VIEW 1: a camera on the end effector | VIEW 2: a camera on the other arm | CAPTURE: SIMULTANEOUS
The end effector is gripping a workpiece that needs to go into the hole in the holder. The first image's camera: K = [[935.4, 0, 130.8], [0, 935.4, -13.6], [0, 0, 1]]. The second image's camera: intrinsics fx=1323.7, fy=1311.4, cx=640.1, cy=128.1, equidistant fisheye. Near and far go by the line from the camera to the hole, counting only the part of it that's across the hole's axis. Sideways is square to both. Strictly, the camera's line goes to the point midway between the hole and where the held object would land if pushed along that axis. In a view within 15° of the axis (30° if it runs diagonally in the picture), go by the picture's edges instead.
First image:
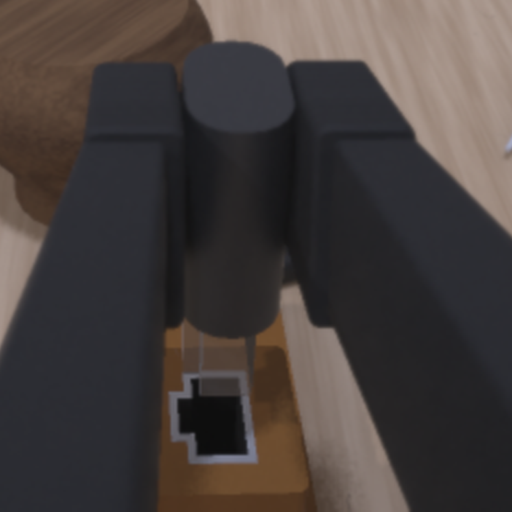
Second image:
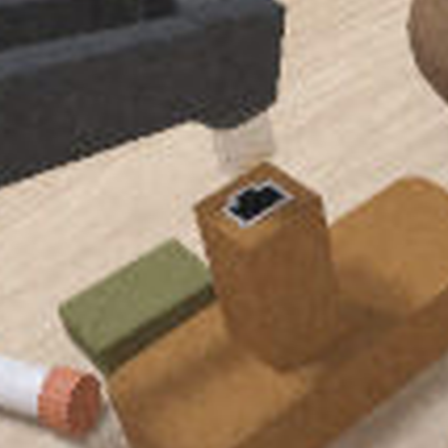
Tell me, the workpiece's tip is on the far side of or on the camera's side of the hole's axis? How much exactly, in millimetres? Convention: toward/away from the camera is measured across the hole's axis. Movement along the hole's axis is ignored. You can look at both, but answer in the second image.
0.2 mm to the camera's side
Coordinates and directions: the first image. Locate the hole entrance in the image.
(218, 415)
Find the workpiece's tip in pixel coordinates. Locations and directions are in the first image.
(222, 358)
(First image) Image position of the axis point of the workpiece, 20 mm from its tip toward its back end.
(228, 254)
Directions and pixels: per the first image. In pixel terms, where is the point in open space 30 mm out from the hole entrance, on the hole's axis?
(225, 269)
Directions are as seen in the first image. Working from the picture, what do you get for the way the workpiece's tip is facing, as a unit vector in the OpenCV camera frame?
[0.02, 0.85, 0.52]
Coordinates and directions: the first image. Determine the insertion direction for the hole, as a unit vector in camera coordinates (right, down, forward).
[0.02, 0.85, 0.52]
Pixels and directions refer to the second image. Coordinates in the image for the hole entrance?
(257, 203)
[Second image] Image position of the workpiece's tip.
(247, 161)
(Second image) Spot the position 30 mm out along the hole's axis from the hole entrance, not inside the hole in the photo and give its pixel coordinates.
(234, 98)
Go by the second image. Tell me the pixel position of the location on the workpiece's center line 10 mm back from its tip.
(240, 126)
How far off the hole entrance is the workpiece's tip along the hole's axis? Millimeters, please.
12.6 mm
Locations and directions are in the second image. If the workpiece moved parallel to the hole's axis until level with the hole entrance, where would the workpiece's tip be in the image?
(257, 203)
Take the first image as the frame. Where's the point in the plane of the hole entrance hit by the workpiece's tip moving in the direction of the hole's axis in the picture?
(219, 415)
